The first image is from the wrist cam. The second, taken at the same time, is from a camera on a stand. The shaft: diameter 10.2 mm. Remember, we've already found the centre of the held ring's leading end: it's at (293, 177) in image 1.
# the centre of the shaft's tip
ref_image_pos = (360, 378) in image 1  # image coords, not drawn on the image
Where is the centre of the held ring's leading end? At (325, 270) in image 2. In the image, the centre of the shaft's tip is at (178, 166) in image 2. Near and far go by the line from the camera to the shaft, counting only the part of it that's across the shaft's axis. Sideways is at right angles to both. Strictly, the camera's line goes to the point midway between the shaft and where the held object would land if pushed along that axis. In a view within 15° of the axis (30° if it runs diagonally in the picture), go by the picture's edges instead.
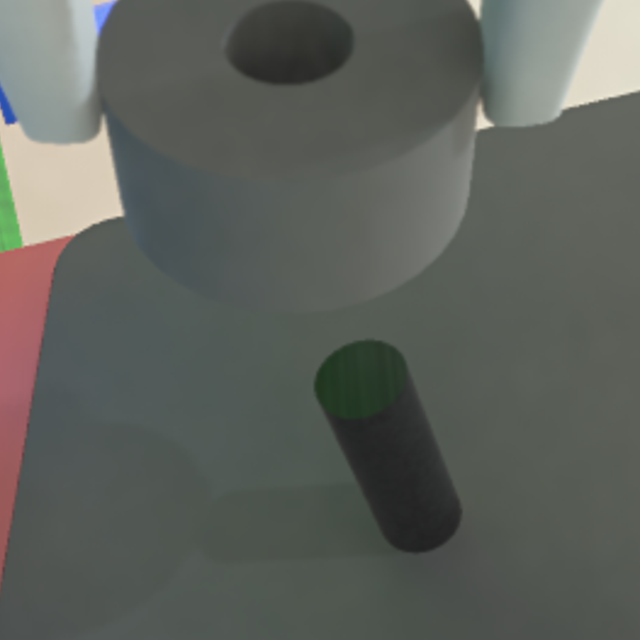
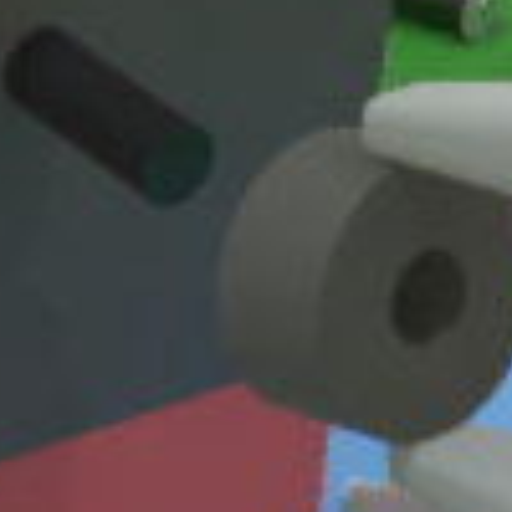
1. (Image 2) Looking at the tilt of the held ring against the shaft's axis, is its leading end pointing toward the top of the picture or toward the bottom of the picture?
down
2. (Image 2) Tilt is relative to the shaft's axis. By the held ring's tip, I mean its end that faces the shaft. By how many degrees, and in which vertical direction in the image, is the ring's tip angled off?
14.3° down
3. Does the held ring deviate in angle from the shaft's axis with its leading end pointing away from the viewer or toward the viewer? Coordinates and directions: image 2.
away
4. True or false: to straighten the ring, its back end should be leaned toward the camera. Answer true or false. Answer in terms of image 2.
false
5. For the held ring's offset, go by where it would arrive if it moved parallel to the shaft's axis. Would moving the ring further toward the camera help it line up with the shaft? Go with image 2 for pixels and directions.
No
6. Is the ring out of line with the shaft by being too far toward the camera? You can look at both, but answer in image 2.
Yes
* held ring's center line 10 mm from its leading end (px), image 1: (290, 95)
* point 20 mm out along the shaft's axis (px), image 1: (305, 251)
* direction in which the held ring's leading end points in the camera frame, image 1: [0.03, 0.67, 0.74]
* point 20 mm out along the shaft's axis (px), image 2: (288, 245)
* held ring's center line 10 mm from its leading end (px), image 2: (390, 288)
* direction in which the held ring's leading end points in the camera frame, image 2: [-0.55, -0.25, 0.80]
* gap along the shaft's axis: 2.8 cm
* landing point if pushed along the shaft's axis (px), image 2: (169, 159)
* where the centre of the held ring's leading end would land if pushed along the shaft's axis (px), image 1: (372, 364)
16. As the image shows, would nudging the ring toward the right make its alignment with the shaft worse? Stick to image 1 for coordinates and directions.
Yes
